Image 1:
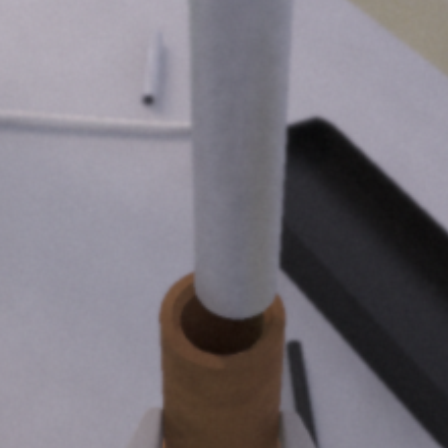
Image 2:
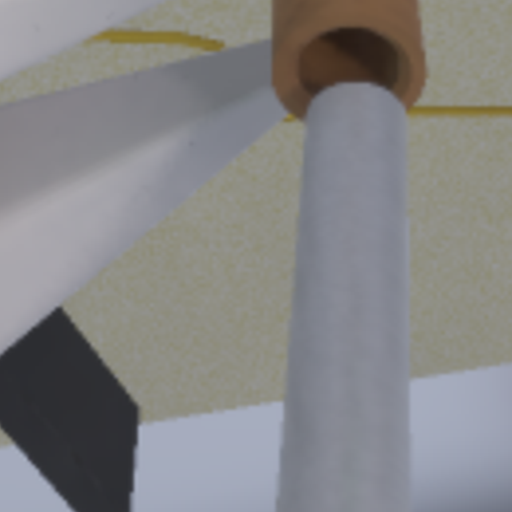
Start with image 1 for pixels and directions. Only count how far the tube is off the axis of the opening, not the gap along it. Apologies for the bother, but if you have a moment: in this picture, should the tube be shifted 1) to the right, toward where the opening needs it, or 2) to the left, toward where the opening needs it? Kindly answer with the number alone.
2

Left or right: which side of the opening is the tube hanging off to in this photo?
right

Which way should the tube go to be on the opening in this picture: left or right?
left

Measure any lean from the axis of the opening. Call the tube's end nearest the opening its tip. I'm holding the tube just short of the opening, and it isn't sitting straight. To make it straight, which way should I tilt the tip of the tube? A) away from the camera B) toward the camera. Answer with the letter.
B

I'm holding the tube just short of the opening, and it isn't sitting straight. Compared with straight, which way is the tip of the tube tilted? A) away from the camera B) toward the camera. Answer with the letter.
A

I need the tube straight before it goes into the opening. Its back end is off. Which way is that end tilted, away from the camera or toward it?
Toward the camera.
